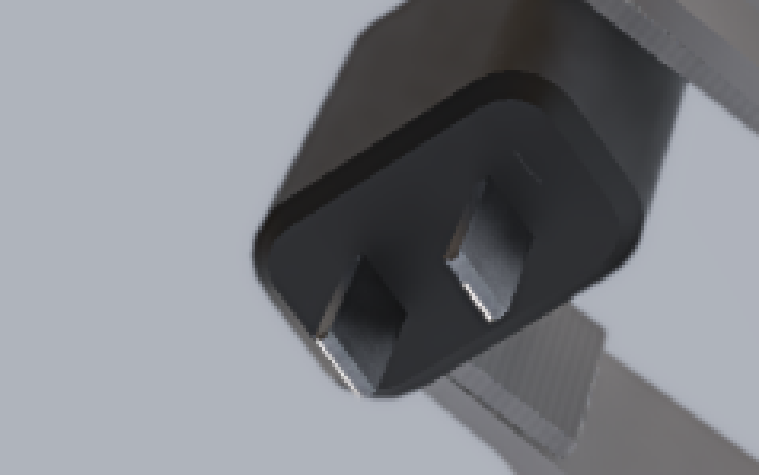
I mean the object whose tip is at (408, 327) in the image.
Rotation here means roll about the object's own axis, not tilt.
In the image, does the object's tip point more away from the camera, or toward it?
toward
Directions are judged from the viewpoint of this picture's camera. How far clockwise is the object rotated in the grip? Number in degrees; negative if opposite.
17
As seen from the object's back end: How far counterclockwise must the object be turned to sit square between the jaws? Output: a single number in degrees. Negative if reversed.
-17
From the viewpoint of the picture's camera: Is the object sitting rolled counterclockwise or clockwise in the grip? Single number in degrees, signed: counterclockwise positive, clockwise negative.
-17
